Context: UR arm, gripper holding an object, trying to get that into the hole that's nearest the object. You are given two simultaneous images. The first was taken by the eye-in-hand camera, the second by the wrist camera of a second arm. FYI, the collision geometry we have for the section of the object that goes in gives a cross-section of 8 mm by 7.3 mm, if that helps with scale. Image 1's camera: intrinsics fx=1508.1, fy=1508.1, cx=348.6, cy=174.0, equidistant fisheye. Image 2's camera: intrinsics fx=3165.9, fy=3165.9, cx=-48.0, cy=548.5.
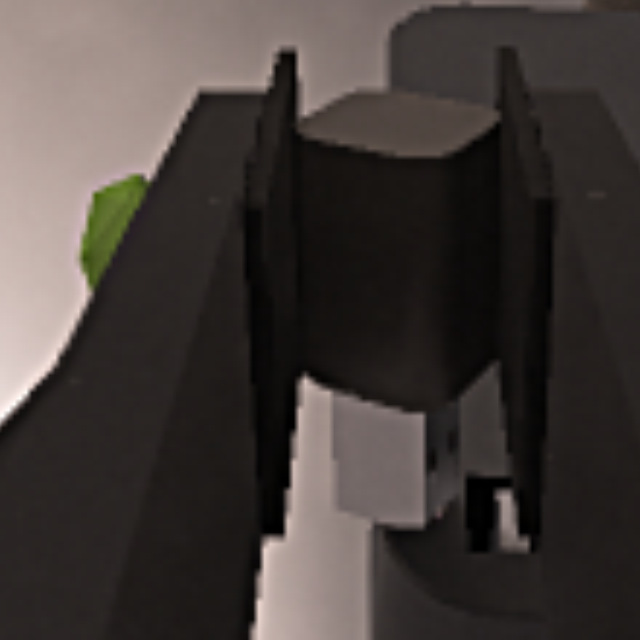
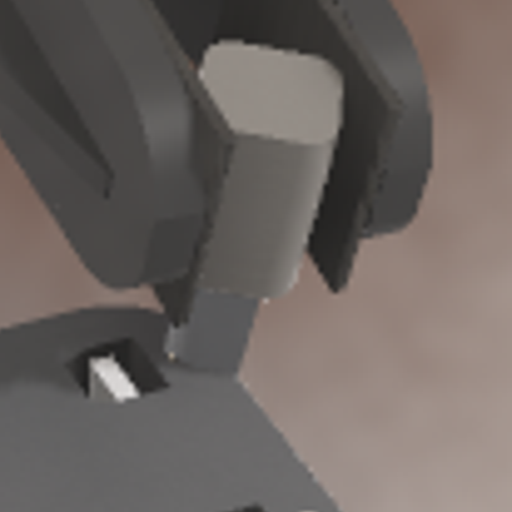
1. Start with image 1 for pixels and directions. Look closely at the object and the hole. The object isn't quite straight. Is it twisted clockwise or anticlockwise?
clockwise
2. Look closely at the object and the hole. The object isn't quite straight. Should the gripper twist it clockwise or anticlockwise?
anticlockwise
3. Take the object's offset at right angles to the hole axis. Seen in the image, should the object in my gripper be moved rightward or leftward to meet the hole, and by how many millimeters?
Rightward, 9.2 mm
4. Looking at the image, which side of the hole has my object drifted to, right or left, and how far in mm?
Left, 9.2 mm
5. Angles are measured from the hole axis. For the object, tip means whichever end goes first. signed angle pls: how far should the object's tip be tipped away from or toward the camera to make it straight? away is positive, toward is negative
+11.0°
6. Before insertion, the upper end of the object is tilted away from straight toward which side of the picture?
Left
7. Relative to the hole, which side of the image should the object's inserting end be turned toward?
Left
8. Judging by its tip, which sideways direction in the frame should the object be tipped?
Left
